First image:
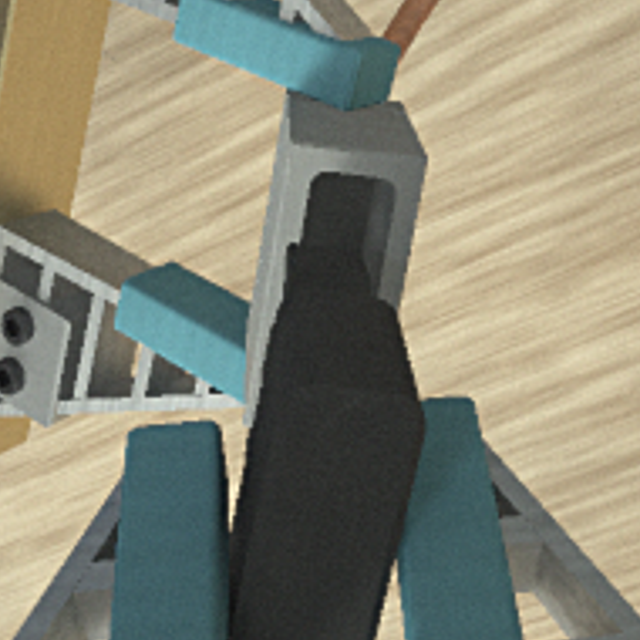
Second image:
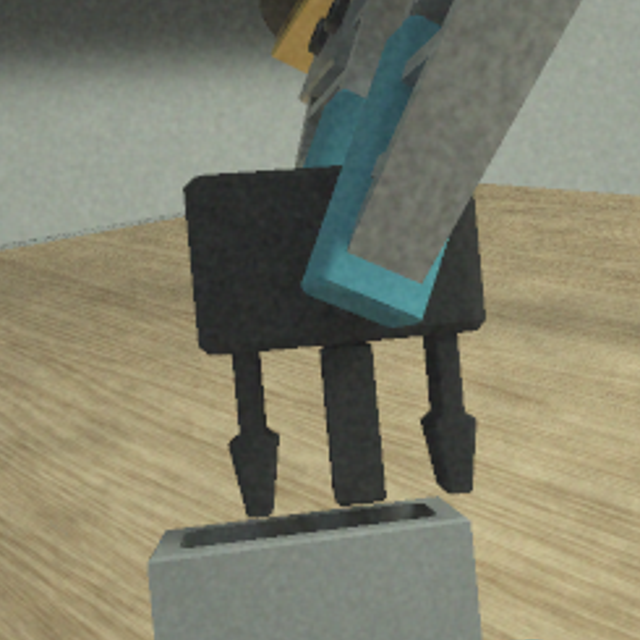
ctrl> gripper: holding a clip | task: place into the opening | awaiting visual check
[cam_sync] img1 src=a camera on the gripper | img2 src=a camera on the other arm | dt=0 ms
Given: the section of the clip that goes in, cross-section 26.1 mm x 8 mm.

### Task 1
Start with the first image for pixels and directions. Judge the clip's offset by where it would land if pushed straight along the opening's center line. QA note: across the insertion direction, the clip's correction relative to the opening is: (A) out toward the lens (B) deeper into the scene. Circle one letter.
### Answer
A

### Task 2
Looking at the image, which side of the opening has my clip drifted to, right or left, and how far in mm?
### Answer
Left, 3.8 mm

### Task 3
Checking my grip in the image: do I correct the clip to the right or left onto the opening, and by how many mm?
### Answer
Right, 3.8 mm

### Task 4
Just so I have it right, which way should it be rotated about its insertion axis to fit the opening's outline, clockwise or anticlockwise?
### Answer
Anticlockwise

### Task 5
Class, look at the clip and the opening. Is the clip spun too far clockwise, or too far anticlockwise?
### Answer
clockwise

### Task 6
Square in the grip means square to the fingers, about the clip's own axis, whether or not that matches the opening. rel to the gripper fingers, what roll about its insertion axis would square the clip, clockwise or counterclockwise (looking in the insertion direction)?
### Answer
counterclockwise
